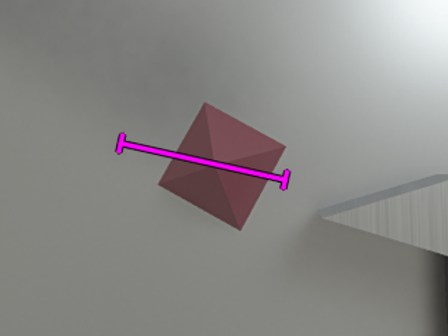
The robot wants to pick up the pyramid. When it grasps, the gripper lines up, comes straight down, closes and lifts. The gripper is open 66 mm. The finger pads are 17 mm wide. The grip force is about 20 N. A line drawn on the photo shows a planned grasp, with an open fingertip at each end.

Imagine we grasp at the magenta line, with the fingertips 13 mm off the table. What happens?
It slips out of the fingers as they lift.
